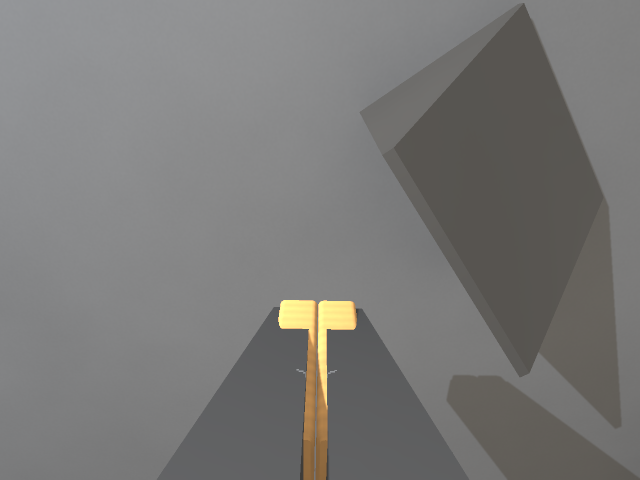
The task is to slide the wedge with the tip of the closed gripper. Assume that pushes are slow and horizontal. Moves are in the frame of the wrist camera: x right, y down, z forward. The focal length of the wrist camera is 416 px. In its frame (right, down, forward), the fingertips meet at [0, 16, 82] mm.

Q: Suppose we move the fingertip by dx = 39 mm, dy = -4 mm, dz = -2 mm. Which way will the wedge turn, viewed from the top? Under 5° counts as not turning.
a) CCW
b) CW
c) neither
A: a
